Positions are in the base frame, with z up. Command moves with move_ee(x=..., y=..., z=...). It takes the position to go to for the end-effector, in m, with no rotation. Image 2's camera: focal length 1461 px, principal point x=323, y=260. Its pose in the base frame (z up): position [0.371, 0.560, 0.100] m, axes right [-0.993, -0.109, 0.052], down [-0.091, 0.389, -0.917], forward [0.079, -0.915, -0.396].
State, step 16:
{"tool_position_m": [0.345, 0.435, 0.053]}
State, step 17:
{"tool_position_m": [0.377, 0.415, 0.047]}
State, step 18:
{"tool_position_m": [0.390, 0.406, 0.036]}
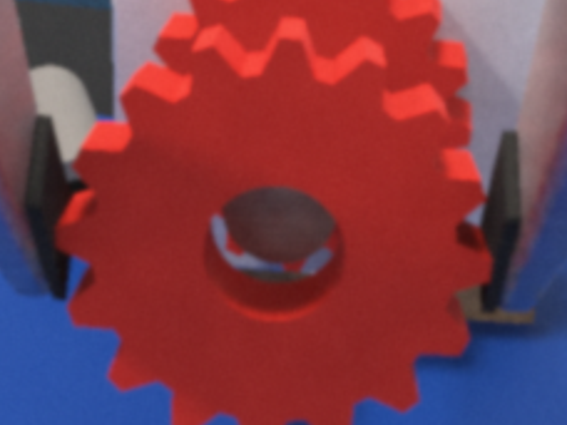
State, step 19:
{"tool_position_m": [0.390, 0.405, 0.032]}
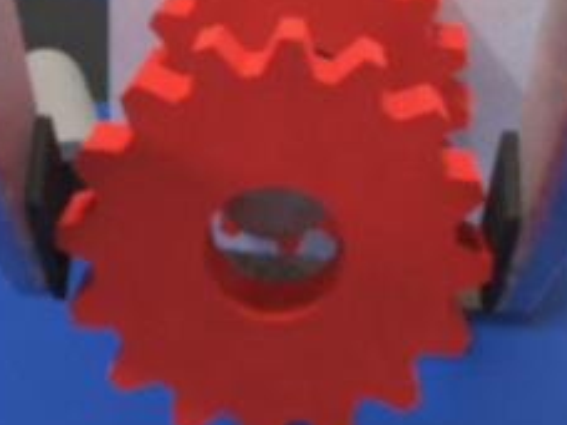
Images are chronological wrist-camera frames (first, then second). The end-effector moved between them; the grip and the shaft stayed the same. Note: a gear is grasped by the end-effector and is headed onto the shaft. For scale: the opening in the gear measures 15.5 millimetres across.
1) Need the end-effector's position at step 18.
[0.390, 0.406, 0.036]
